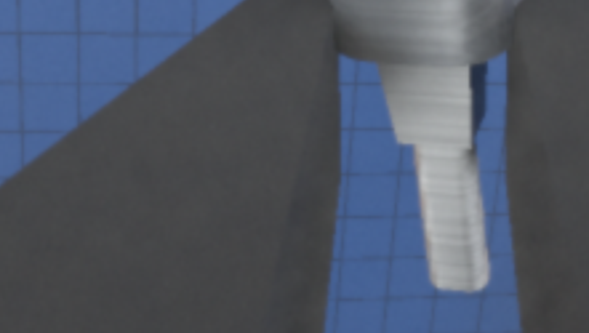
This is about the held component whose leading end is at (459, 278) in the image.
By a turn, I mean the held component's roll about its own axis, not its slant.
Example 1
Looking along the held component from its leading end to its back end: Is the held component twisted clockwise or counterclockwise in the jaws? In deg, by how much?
Counterclockwise, 16 degrees

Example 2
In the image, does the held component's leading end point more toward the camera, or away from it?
Away
